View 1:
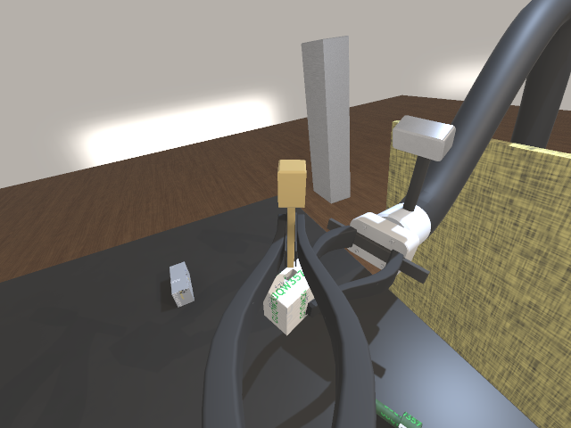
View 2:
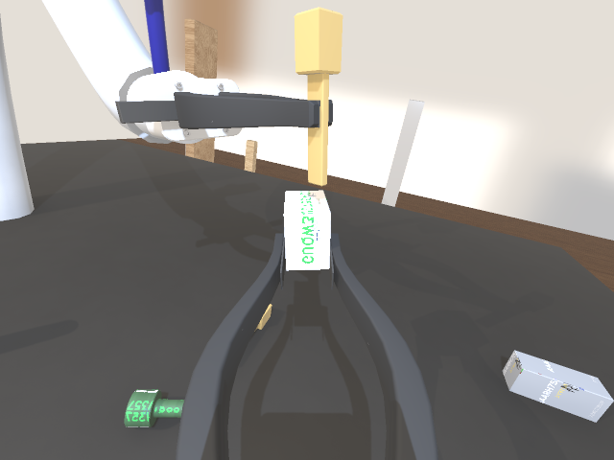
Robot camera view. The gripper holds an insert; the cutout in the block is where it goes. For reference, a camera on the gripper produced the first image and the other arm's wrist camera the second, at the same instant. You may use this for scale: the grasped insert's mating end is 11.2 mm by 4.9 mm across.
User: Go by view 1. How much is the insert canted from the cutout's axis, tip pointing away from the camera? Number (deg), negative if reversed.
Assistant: 0.0
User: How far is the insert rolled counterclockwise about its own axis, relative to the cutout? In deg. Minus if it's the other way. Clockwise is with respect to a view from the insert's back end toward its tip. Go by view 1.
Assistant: +42.0
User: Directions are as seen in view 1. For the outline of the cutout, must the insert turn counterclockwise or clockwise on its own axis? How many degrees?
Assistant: clockwise, 42.0°
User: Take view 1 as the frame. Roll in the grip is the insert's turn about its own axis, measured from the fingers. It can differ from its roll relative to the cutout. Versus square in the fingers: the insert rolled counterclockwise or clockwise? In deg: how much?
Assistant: 0.0°
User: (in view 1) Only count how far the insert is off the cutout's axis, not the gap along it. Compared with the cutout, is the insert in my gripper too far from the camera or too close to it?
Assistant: It's too far from the camera.
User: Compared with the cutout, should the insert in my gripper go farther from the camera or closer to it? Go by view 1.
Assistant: It should go closer to the camera.
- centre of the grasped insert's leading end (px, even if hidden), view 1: (290, 262)
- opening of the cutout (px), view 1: (290, 274)
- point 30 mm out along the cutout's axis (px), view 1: (290, 245)
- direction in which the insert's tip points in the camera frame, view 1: [0.00, 0.80, 0.60]
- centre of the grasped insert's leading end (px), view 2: (317, 184)
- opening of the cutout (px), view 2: (315, 201)
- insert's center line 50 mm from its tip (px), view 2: (318, 85)
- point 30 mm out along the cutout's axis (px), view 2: (315, 149)
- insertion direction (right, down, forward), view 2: [0.01, 0.91, 0.41]
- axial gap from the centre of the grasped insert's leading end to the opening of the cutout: 10.8 mm
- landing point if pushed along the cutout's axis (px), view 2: (317, 202)
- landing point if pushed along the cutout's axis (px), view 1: (290, 272)
